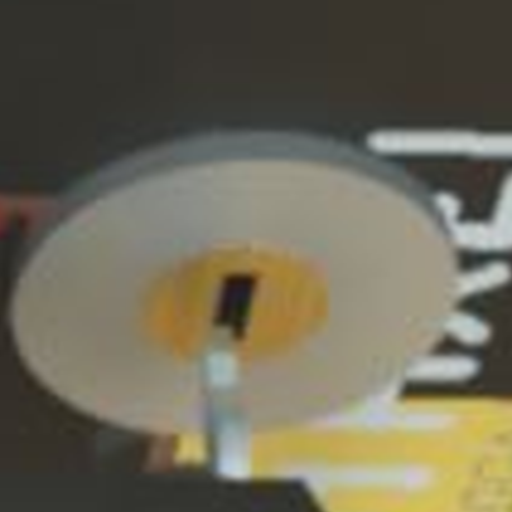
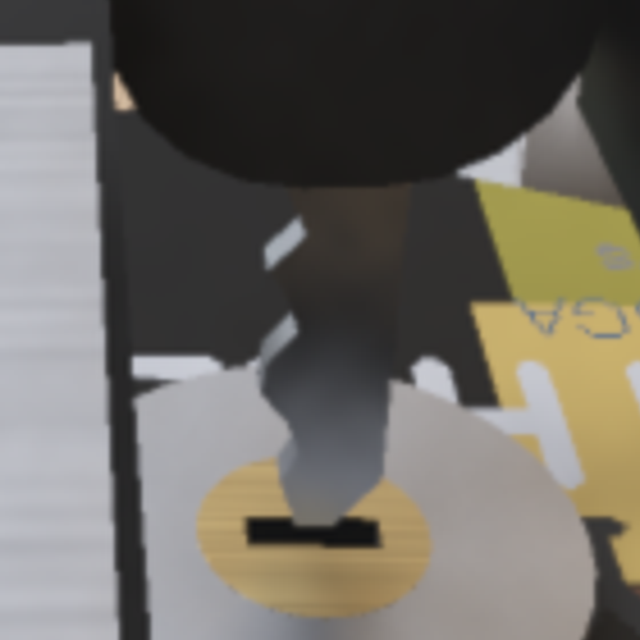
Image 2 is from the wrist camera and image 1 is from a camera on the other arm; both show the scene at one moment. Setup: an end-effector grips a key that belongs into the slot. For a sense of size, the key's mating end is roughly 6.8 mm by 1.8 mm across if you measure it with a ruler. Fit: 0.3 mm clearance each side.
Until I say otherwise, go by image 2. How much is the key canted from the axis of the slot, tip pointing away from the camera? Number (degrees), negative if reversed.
0
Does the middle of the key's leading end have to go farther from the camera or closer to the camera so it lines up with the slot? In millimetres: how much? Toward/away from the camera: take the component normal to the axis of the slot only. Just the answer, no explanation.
farther, 1.6 mm
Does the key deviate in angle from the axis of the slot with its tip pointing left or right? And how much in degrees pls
0°
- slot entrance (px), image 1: (233, 306)
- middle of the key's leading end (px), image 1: (215, 335)
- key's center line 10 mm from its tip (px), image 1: (228, 458)
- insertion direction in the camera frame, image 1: [0.02, -0.80, 0.60]
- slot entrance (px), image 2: (312, 532)
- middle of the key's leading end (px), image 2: (312, 513)
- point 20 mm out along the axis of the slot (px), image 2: (334, 226)
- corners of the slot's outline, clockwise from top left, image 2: (243, 516), (377, 518), (383, 549), (246, 546)
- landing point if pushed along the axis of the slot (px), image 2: (309, 552)
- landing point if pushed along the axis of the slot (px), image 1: (211, 303)
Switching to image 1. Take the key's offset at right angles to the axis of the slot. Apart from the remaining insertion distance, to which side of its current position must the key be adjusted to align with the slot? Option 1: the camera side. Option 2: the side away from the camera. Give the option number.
2
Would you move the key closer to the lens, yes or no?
No
